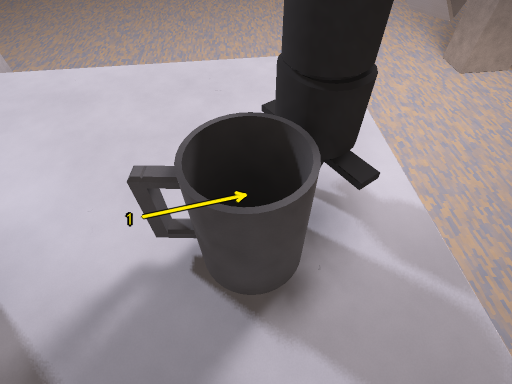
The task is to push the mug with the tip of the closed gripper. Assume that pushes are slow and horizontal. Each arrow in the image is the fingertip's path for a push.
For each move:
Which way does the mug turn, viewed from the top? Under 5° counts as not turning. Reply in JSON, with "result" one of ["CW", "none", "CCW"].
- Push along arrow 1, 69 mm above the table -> {"result": "CCW"}
